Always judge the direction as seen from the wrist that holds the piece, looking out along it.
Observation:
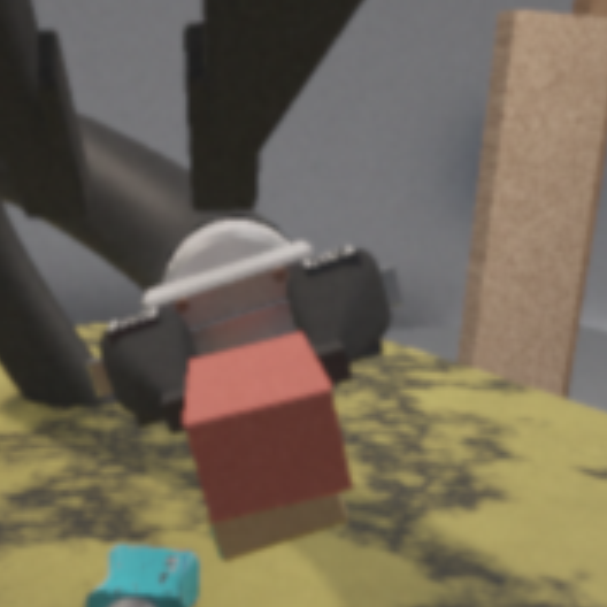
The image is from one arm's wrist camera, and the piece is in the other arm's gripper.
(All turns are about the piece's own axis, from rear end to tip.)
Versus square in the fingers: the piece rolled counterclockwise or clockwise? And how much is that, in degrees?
counterclockwise, 3°
